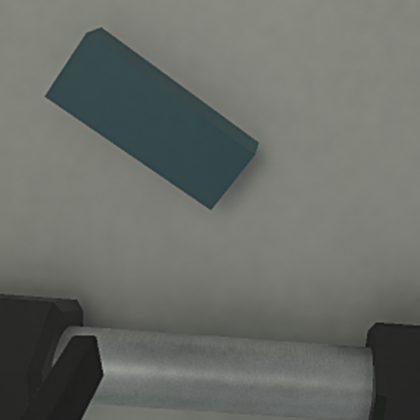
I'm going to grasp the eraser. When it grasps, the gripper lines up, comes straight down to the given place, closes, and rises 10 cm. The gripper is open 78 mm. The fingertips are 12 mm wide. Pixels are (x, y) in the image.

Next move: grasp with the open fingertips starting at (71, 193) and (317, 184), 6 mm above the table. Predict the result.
It slips out as the fingers close.
